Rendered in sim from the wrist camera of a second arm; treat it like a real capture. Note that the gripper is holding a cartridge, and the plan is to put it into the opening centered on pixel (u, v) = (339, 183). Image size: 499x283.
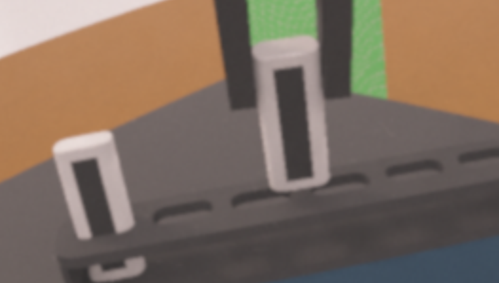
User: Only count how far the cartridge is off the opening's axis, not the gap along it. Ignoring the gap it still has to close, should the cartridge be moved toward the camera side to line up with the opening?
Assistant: No
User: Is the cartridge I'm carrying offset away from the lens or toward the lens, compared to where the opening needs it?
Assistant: It's offset toward the lens.
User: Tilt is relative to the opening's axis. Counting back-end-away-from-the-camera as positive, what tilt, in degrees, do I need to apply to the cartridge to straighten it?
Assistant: 12.7 degrees
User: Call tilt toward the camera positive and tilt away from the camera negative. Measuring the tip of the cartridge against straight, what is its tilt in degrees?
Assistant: -12.7°
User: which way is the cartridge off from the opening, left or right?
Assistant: left
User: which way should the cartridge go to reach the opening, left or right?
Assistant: right
